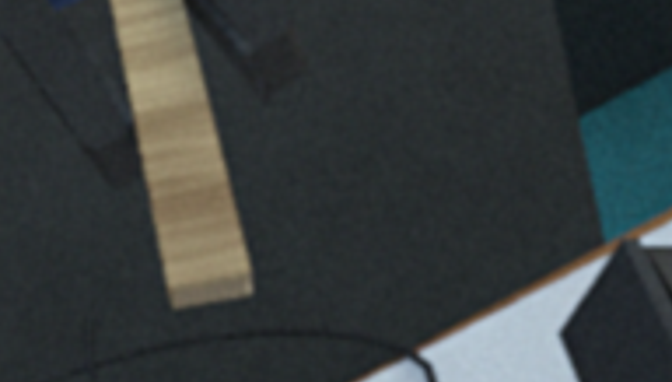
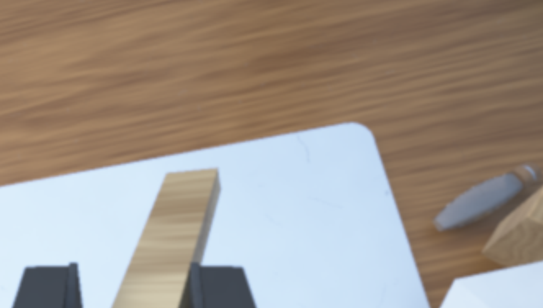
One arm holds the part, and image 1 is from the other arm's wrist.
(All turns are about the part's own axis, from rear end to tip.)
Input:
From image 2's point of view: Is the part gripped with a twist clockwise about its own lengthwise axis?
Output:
no
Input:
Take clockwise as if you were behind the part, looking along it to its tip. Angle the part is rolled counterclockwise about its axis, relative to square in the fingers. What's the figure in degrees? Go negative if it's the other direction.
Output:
+15
